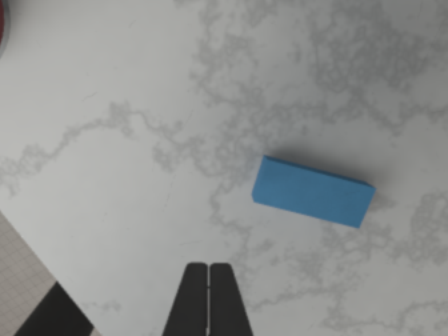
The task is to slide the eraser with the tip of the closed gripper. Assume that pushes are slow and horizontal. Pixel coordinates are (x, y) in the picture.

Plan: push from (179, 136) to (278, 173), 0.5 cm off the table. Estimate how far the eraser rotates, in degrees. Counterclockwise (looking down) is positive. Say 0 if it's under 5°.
0
